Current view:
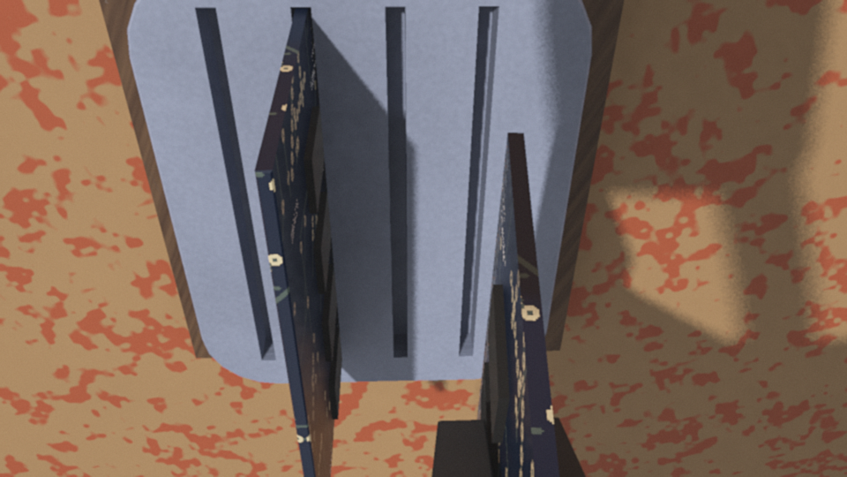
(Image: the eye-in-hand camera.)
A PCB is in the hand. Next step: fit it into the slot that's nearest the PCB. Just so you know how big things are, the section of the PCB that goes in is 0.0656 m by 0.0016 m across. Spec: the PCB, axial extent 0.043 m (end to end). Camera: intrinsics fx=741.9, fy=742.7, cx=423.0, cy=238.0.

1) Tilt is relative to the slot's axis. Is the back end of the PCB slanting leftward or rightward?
It slants leftward.

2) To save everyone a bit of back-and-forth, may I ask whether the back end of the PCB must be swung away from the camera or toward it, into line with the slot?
Toward

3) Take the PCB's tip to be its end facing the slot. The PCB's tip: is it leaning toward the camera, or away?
toward
